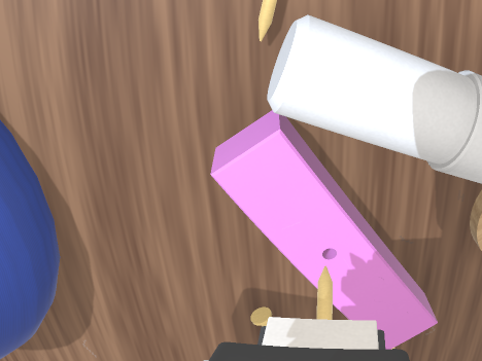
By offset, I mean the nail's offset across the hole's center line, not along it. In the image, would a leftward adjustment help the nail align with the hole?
No
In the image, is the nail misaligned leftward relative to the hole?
Yes
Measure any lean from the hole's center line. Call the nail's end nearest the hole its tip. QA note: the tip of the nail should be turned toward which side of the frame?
Left
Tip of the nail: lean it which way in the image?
Left
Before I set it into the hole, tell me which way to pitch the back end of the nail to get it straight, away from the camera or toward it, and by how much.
Toward the camera by 6°
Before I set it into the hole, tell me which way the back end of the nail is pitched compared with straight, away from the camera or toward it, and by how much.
Away from the camera by 6°
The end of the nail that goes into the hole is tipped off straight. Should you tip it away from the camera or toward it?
away
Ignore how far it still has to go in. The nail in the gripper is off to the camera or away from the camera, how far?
To the camera, 8.1 mm.
